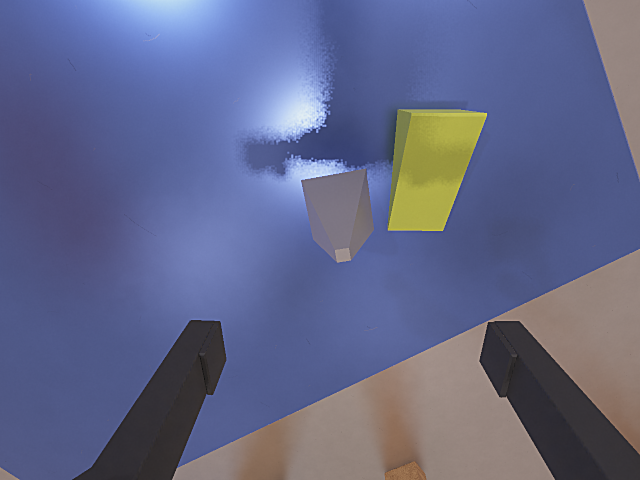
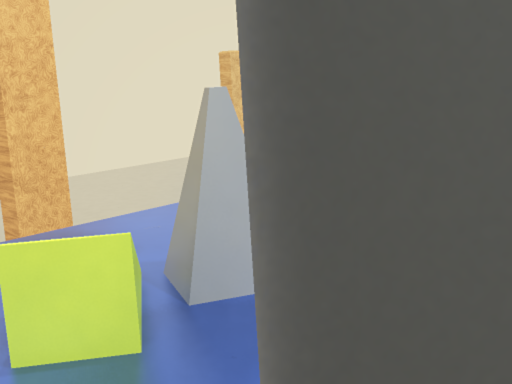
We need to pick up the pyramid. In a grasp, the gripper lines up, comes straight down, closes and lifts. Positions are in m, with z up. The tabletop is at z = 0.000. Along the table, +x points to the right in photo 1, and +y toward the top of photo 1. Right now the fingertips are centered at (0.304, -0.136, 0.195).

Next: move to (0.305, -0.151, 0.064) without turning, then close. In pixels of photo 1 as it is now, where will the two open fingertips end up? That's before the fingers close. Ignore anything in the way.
(278, 233) and (401, 233)

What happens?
It's held firmly, and lifts cleanly.

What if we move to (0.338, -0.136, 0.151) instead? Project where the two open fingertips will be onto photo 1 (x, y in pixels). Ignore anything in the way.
(325, 276) and (518, 276)

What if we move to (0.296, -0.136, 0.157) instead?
(229, 282) and (426, 282)
